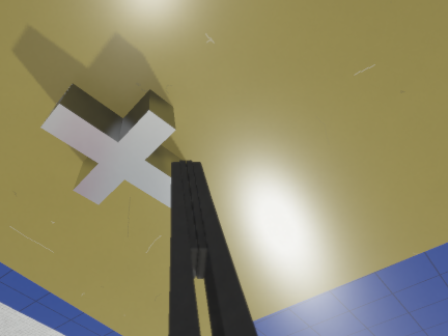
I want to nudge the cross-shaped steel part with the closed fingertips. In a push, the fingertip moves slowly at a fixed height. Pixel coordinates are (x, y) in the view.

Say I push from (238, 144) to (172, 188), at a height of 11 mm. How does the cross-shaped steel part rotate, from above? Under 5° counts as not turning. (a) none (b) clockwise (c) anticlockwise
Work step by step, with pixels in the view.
In the view, it goes mostly left.
The center of mass is at (123, 147).
The push's line passes below the center of mass.
Pushing left, below the center of mass, turns it clockwise.
Answer: b
